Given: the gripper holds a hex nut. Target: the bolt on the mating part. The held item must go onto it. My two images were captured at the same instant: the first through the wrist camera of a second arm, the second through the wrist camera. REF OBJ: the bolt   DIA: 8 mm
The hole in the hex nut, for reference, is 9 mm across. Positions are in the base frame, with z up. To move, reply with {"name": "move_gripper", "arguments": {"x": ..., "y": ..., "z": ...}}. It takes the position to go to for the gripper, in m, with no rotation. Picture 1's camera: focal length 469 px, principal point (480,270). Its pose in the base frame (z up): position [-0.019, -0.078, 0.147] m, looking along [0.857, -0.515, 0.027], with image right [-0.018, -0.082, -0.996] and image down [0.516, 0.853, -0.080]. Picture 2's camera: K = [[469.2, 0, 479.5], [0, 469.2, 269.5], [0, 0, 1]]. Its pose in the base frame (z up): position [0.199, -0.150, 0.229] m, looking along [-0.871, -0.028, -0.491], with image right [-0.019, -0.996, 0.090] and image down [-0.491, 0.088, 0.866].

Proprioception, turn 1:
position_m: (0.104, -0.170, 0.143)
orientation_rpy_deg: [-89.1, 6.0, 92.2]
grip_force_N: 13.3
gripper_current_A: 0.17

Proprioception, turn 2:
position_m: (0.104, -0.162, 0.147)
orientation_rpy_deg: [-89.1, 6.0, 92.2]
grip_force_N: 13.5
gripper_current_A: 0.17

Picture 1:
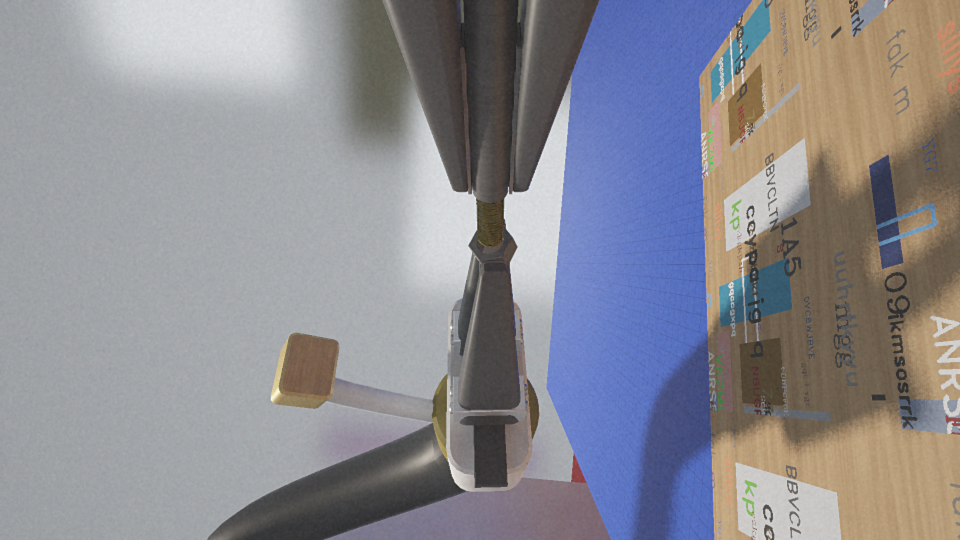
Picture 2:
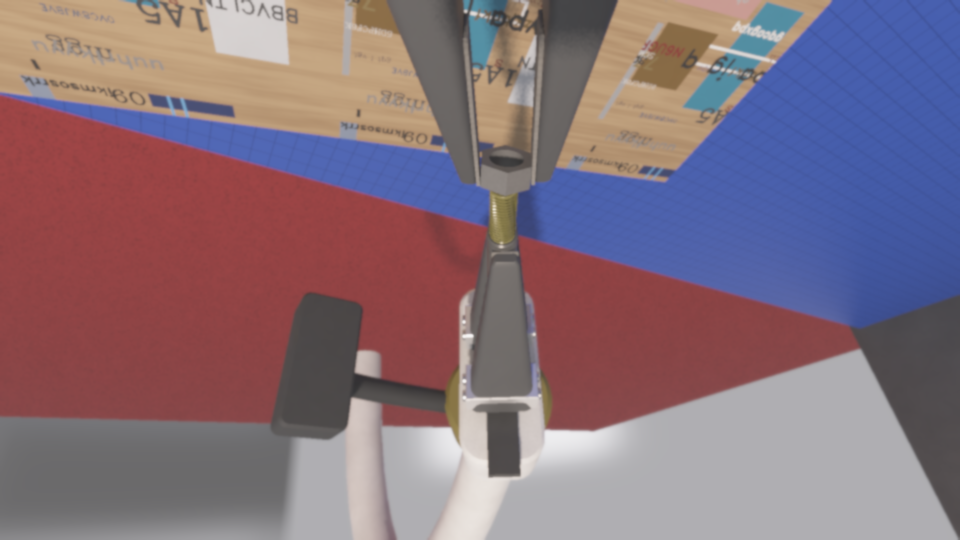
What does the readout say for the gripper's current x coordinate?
0.104
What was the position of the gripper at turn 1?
(0.104, -0.170, 0.143)
